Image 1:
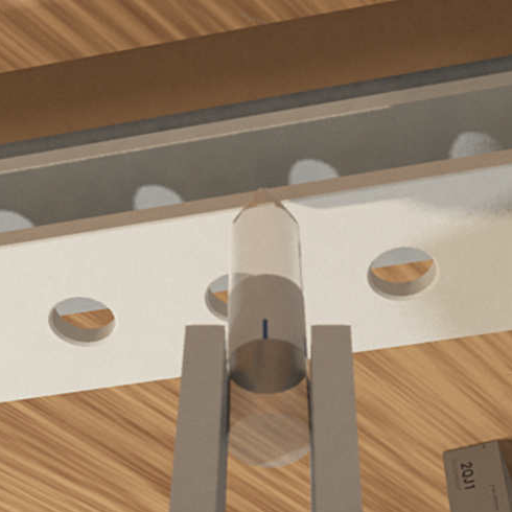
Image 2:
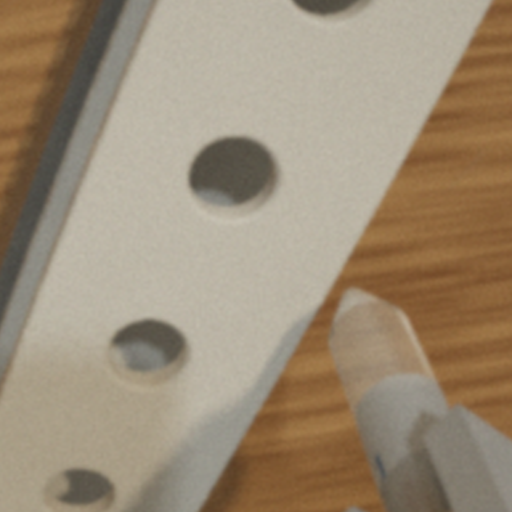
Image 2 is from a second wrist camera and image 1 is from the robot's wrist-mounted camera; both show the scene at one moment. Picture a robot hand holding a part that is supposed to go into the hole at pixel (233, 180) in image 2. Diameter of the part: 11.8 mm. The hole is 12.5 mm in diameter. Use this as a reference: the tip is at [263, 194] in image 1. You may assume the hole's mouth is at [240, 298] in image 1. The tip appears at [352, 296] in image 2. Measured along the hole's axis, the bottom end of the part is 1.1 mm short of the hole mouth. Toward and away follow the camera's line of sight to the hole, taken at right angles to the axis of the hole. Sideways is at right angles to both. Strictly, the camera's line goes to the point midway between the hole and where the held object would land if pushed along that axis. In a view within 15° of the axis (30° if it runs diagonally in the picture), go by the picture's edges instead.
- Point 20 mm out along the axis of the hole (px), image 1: [236, 375]
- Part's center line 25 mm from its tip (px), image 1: [266, 291]
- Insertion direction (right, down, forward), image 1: [0.00, -0.66, 0.75]
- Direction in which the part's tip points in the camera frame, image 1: [-0.03, -0.67, 0.74]
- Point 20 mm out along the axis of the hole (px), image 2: [258, 246]
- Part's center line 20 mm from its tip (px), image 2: [385, 376]
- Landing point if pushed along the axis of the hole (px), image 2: [350, 293]
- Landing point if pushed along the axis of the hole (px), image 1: [263, 190]
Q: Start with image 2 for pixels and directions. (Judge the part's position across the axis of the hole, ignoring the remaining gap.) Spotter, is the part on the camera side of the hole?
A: No
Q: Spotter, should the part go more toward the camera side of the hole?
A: Yes
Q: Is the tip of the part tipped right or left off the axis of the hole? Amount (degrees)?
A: 1 deg right
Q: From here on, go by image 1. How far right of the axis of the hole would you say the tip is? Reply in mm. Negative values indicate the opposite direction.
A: 4
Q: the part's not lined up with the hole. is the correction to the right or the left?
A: to the left
